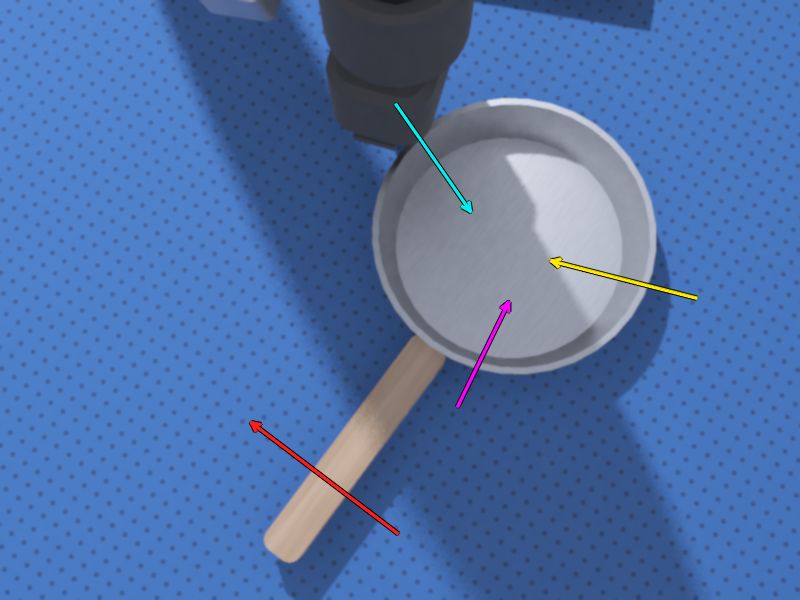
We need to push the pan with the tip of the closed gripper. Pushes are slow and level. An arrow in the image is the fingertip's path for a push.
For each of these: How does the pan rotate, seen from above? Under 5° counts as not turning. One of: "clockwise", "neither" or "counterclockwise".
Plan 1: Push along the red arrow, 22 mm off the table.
clockwise
